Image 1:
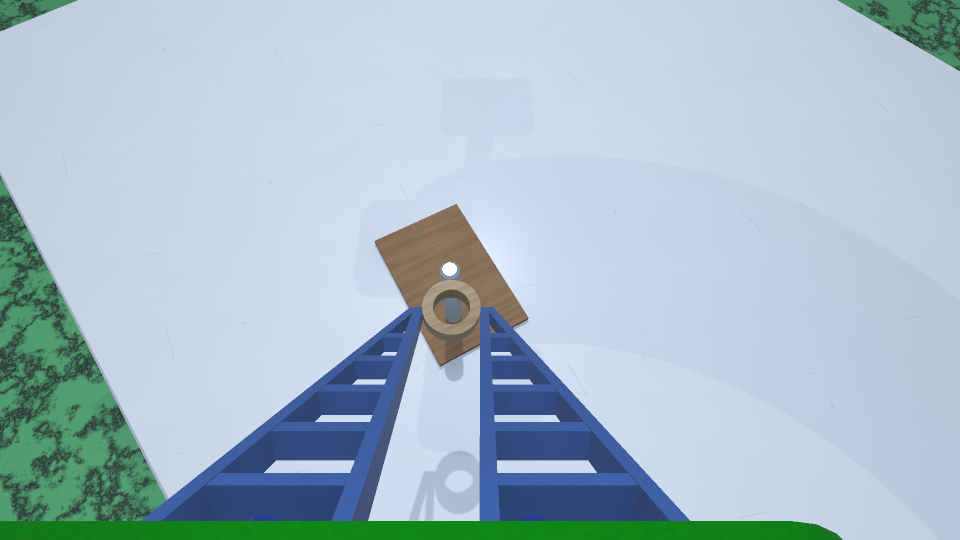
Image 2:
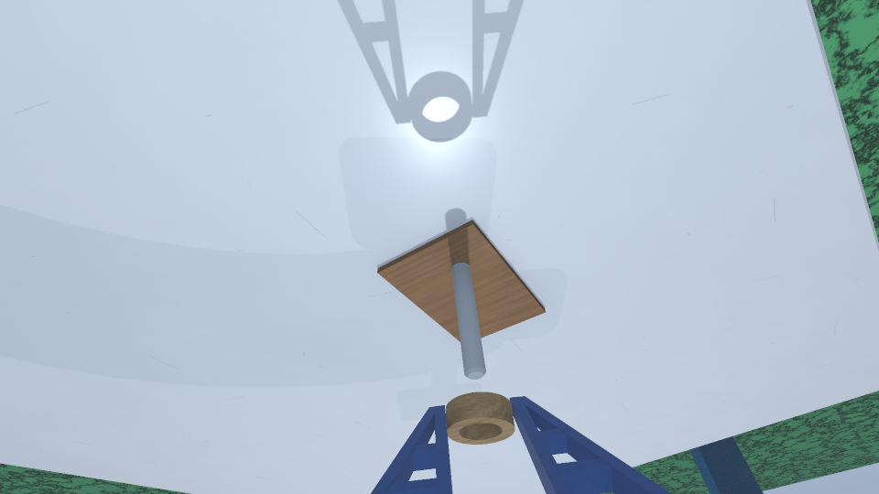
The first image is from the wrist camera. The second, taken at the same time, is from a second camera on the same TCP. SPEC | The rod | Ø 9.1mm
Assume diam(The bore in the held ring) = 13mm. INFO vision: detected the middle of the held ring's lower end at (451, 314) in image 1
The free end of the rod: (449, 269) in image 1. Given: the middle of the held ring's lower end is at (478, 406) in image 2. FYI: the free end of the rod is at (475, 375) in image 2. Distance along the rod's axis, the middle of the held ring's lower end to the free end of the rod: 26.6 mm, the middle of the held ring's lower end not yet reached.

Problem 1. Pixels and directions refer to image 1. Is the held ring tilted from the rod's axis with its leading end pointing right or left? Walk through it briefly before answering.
Leading end at (451, 314)
10 mm back along its center line: (451, 304)
If it were straight, that would be at (450, 304)
The difference has a component of 1.3 px right
At about 2.9 px/mm, that's 1.3 / 2.9 = 0.4 mm
Its back end leans asin(0.4 / 10) = 2° that way, so its leading end points left
So: left
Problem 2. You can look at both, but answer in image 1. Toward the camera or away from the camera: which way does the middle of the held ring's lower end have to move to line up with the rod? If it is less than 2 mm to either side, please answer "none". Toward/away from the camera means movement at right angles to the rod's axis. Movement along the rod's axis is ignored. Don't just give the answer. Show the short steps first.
Image 1: leading end at (451, 314), rod at (449, 269)
Image 2: leading end at (478, 406), rod at (475, 375)
Let g be the gap along the axis, d the offset away from image 1's camera, and s the offset to the right in image 1
s ≈ -1.0 mm
In image 1 it looks -16.5 mm out along the axis: 0.43 g + 0.9 d = -16.5
In image 2 it looks 9.2 mm out along the axis: 0.89 g + 0.46 d + 0.02 s = 9.2
Solving: g = 26.3 mm, d = -30.9 mm
So: away
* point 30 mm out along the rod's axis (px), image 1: (446, 235)
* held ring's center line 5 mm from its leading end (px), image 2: (479, 422)
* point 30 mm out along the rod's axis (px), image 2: (486, 452)
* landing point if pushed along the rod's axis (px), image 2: (468, 334)
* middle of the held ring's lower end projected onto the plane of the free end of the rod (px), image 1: (453, 336)
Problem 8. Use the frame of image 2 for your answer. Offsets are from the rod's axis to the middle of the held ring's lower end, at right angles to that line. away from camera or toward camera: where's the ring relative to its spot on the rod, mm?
toward camera, 31.1 mm
